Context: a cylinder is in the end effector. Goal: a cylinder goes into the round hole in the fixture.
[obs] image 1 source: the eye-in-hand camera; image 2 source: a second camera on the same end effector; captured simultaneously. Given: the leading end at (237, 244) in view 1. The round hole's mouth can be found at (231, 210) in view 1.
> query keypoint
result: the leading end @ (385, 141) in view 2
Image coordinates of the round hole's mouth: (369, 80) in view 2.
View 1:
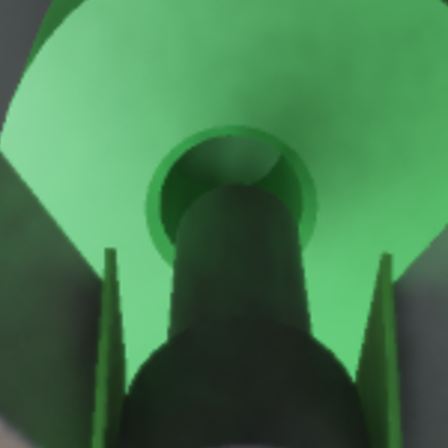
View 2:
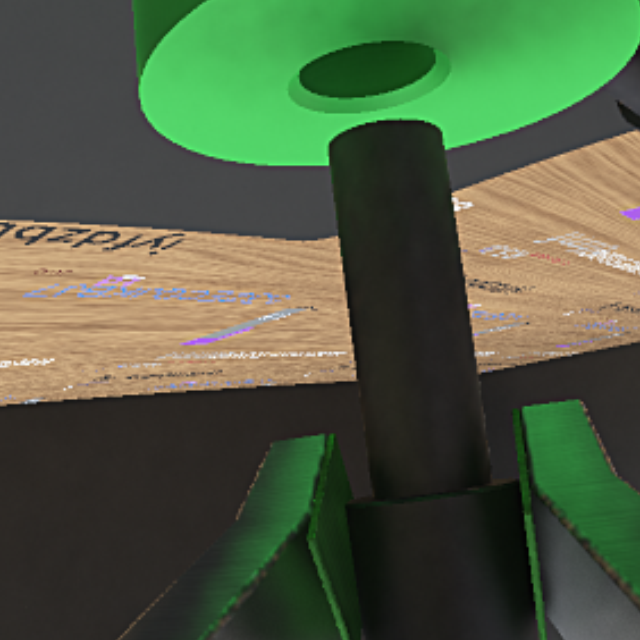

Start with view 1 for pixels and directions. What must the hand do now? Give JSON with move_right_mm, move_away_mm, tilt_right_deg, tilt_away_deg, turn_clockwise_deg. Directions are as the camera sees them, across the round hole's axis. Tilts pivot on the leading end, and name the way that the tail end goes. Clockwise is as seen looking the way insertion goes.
{"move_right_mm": -0.4, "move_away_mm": -1.1, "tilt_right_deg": 2, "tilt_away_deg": 1, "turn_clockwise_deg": 0}
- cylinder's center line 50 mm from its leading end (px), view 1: (241, 421)
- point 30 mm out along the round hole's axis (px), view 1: (239, 297)
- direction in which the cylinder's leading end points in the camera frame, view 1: [0.01, -0.51, 0.86]
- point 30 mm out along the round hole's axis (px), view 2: (402, 271)
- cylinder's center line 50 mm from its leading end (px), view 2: (431, 482)
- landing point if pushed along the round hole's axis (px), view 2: (374, 82)
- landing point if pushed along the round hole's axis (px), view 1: (235, 218)
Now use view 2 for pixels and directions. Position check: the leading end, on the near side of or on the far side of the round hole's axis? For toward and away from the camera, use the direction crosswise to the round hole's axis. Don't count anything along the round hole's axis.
far side
